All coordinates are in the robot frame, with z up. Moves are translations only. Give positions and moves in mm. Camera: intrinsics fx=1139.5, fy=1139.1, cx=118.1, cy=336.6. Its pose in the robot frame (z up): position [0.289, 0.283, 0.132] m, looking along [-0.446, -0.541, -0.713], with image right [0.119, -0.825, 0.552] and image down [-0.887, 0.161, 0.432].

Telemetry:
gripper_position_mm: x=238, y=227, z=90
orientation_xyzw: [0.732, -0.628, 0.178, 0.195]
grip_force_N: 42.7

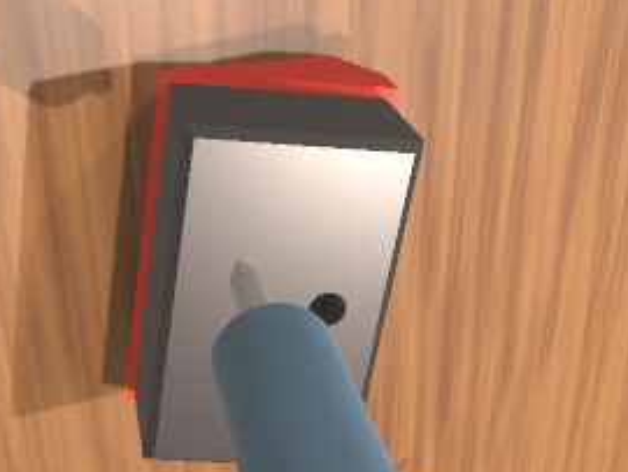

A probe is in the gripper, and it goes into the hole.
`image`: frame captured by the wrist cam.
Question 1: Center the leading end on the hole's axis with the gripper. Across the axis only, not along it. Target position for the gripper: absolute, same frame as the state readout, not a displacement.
x=222, y=211, z=99
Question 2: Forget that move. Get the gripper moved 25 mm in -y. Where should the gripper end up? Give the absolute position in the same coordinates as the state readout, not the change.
x=238, y=202, z=90
